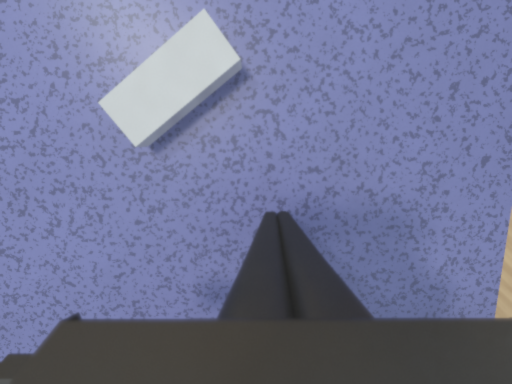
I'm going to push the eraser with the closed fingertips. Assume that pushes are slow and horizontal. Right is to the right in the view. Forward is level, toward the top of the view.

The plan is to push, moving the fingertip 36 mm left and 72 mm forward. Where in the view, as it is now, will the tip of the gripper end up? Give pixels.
(196, 63)

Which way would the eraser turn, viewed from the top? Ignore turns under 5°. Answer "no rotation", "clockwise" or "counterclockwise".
counterclockwise

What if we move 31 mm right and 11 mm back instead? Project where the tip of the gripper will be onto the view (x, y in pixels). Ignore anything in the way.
(338, 239)

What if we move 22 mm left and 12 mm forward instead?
(230, 195)
